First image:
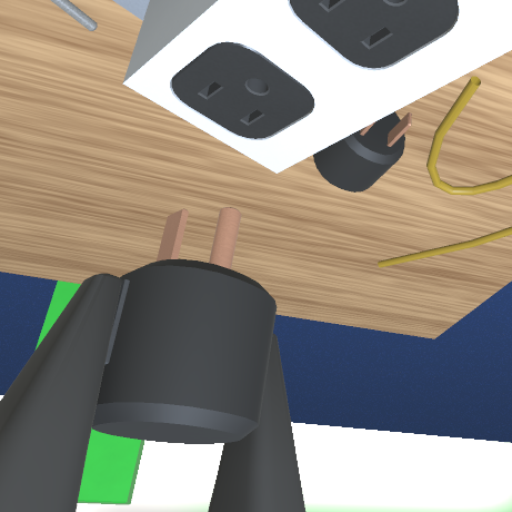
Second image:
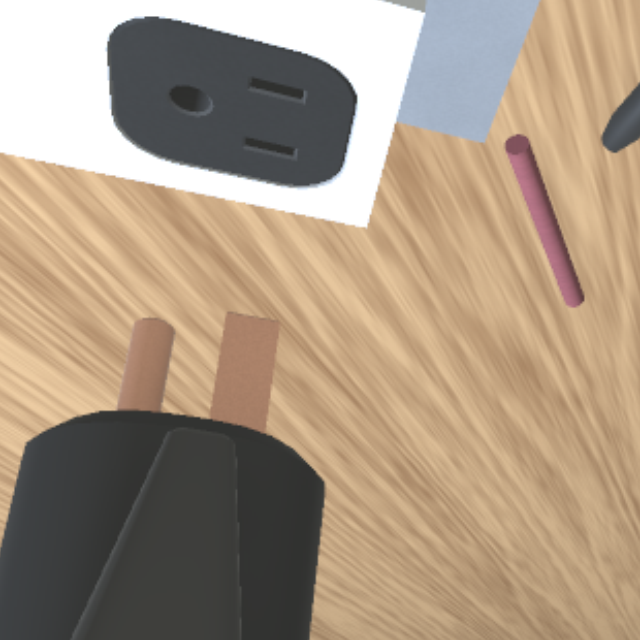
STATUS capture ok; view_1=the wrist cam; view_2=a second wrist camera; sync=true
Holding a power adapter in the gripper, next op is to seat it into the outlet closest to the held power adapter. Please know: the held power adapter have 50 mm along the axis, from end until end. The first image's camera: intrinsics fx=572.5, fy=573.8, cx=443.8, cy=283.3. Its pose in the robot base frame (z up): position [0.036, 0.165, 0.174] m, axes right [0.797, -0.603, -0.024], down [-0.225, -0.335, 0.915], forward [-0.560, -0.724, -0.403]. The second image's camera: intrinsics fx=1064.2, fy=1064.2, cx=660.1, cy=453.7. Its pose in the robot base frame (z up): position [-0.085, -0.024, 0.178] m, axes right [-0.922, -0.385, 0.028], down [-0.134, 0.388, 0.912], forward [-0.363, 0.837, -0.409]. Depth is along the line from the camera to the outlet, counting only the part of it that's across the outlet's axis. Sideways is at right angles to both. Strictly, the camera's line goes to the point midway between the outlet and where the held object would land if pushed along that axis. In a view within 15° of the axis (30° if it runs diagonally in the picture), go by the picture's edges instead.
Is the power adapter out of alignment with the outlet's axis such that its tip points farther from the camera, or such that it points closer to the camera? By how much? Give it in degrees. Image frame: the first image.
0°

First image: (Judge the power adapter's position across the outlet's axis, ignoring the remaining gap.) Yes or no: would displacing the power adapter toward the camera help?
Yes

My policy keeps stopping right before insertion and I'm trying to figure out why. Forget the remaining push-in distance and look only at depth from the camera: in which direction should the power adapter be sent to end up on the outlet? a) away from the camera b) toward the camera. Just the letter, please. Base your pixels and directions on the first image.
b
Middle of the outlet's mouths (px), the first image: [243, 96]
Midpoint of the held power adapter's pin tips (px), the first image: [215, 218]
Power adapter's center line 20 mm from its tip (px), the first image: [198, 296]
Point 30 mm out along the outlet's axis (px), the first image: [222, 195]
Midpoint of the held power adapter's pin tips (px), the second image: [205, 334]
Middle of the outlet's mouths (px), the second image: [235, 111]
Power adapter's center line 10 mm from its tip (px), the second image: [193, 404]
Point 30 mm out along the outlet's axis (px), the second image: [203, 293]
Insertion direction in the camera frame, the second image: [-0.03, -0.91, 0.41]
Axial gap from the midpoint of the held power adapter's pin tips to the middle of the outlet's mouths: 35.9 mm
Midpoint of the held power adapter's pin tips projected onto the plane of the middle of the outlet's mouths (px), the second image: [243, 113]
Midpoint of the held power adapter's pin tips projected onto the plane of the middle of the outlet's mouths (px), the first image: [241, 98]

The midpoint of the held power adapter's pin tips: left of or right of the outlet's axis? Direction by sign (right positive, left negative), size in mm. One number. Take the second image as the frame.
1.1

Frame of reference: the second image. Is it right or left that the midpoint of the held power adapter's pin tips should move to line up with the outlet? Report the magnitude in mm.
1.1 mm left
